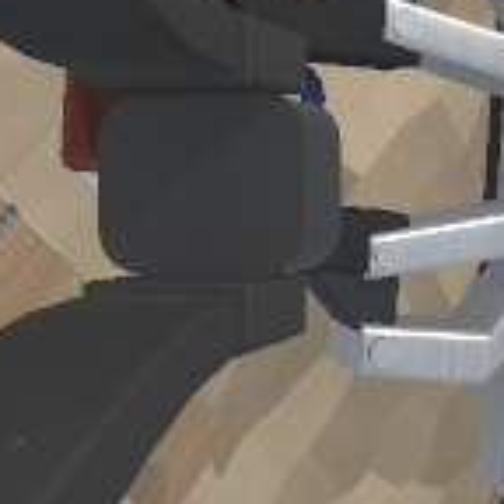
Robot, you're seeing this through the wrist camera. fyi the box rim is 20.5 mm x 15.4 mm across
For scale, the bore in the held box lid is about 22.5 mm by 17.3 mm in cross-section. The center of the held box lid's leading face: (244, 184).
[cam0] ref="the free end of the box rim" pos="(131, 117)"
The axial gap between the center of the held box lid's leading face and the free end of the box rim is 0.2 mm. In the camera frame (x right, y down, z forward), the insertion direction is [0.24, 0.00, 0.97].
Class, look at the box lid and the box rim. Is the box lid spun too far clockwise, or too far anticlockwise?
anticlockwise

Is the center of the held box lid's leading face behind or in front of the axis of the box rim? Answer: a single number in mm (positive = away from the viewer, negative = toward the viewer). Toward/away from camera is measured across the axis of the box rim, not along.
-16.7
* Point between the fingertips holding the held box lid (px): (230, 184)
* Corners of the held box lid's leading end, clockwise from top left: (151, 104), (341, 101), (341, 268), (151, 265)
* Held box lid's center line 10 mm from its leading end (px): (210, 184)
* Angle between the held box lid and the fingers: 0 degrees
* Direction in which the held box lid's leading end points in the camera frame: [0.24, 0.00, 0.97]
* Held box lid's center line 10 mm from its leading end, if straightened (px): (211, 185)
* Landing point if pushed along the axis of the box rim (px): (245, 184)
